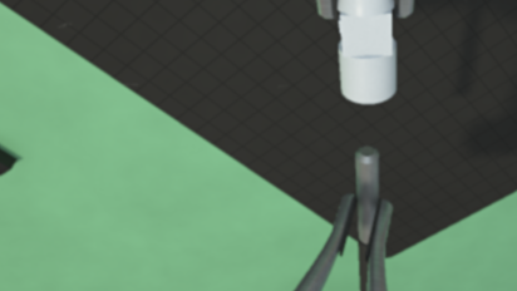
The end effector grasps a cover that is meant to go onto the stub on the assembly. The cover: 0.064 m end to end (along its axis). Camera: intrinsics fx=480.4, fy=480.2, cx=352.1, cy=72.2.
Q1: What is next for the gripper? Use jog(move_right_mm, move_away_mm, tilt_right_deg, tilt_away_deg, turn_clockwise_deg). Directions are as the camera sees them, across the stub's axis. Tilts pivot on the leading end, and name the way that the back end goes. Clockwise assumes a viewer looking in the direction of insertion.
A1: jog(-0.9, -1.6, 1, -7, 0)
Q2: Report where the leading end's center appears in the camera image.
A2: (368, 88)
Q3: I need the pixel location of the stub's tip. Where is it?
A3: (367, 151)
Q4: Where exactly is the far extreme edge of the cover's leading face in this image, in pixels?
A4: (368, 74)
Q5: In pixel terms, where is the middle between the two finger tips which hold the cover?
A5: (365, 14)
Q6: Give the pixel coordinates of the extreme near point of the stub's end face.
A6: (367, 156)
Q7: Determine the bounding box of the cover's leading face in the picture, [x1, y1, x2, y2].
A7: [341, 74, 396, 104]
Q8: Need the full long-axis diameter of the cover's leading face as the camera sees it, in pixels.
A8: 54 px
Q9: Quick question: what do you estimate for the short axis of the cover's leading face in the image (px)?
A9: 29 px
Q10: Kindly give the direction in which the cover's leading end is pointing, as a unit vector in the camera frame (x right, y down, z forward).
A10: [0.05, 0.86, 0.51]
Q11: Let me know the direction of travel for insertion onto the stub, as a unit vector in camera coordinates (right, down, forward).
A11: [0.03, 0.79, 0.62]
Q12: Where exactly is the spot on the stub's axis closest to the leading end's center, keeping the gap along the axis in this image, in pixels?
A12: (366, 91)
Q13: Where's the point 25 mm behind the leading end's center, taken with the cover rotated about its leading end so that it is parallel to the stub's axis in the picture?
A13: (368, 24)
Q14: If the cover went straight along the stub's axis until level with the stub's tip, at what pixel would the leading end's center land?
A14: (369, 148)
